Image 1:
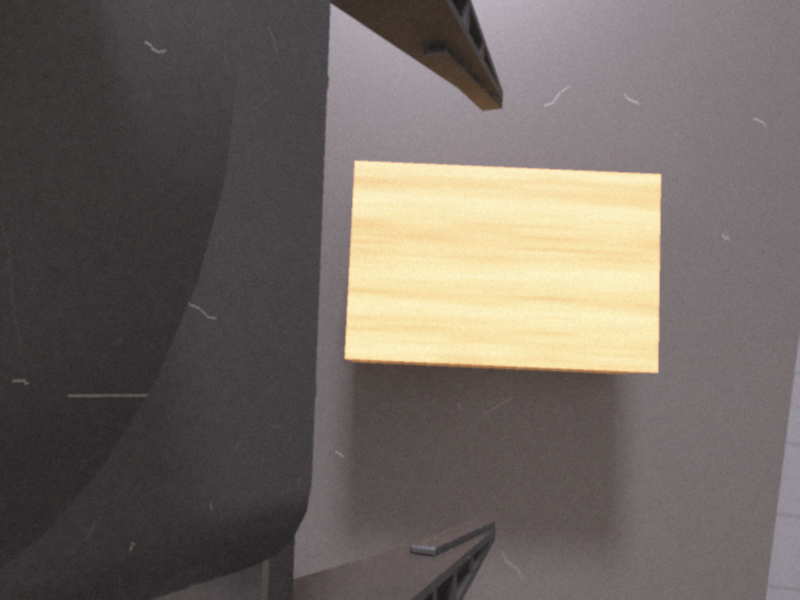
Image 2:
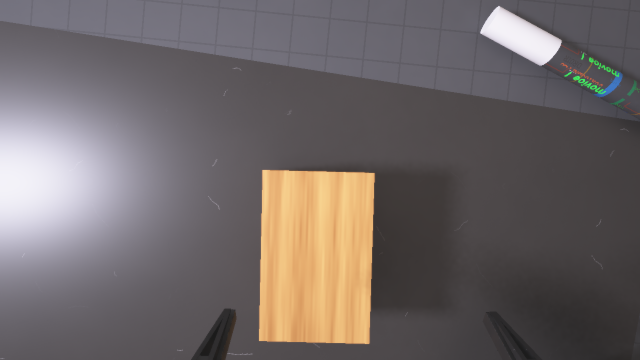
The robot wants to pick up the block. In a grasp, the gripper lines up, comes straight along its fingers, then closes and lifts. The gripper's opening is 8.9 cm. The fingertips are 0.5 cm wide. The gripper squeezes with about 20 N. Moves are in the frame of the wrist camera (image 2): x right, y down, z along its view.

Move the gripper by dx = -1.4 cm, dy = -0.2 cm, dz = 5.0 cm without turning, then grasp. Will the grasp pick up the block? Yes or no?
Yes

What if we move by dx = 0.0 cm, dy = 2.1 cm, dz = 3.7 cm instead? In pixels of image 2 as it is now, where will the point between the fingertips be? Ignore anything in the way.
[350, 328]

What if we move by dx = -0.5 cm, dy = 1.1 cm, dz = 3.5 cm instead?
[339, 308]

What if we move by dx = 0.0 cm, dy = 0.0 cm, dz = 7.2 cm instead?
[345, 264]
